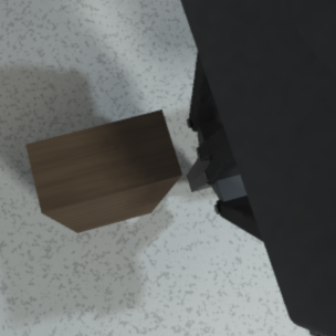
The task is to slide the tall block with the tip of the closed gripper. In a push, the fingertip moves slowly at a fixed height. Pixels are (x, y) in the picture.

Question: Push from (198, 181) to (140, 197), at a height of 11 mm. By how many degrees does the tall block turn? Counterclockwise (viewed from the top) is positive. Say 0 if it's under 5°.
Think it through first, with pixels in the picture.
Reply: In the picture, it goes mostly left.
The center of mass is at (107, 189). Projected to the push's height, it's at (109, 202).
The push's line passes through the center of mass.
Pushing left, through the center of mass, slides it with almost no turn.
Answer: 0
